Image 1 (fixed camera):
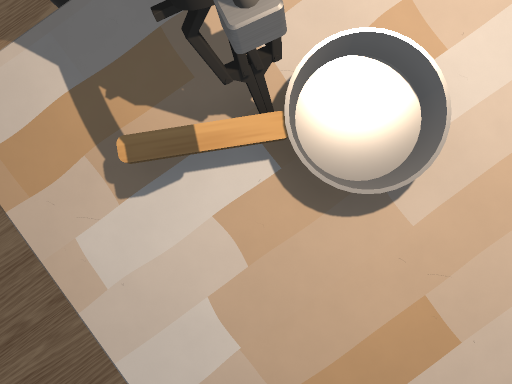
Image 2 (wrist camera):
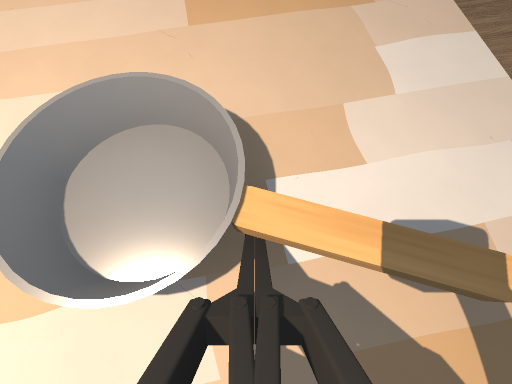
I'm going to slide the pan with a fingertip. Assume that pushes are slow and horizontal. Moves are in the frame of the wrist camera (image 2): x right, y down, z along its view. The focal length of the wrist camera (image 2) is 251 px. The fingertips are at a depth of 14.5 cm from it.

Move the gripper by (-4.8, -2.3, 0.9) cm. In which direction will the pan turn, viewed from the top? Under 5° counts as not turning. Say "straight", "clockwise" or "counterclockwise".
straight

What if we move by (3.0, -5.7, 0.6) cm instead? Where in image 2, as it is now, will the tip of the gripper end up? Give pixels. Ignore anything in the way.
(304, 145)
